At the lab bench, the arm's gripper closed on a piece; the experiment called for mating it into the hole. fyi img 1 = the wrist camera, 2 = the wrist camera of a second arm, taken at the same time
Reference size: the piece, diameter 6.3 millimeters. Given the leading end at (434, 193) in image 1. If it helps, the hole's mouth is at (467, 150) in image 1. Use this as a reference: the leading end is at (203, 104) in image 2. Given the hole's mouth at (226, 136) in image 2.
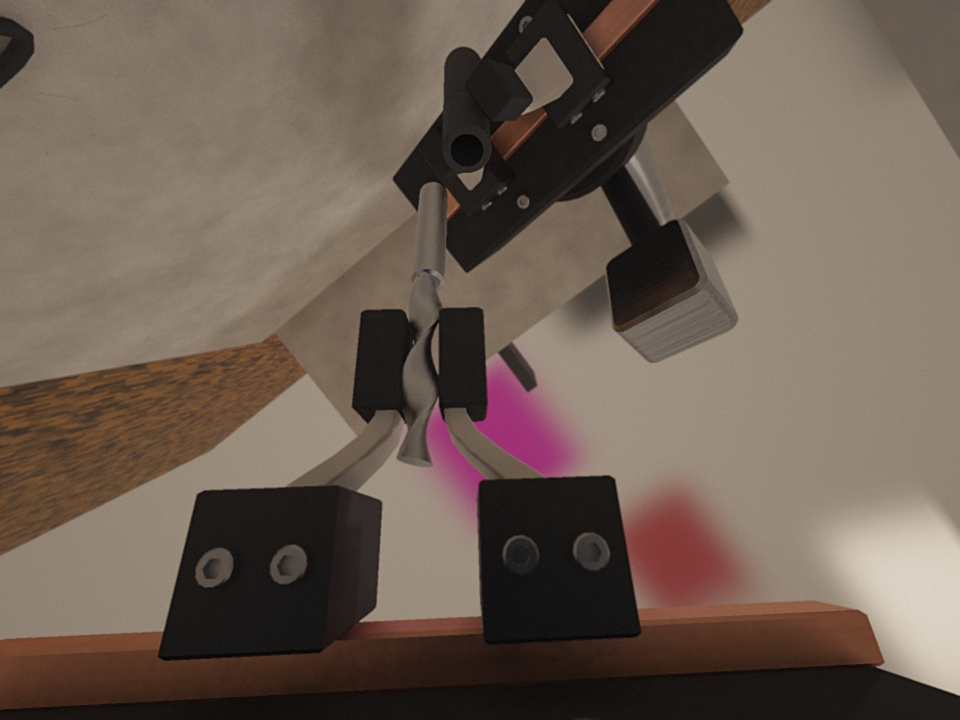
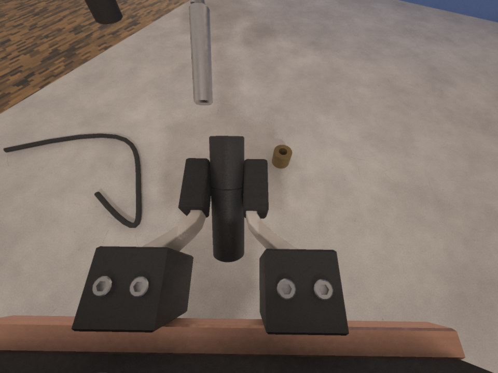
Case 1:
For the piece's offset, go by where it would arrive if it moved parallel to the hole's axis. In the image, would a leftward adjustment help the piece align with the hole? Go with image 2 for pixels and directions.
No

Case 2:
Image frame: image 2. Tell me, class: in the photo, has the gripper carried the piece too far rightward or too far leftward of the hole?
It has carried it too far leftward.

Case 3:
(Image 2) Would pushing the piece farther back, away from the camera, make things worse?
Yes

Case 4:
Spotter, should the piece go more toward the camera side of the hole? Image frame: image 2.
Yes

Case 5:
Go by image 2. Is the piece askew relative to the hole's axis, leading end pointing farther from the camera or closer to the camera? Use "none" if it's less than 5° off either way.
none

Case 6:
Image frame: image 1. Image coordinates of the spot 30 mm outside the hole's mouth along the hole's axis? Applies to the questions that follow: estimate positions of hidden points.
(470, 236)

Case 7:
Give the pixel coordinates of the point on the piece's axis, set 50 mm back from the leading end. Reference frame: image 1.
(420, 383)

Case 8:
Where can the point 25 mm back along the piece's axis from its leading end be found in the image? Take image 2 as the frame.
(199, 19)

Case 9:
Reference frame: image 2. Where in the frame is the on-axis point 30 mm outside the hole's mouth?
(225, 33)

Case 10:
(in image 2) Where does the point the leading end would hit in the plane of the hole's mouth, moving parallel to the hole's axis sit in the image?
(204, 136)

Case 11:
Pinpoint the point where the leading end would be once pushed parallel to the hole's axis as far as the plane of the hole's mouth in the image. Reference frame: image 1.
(435, 166)
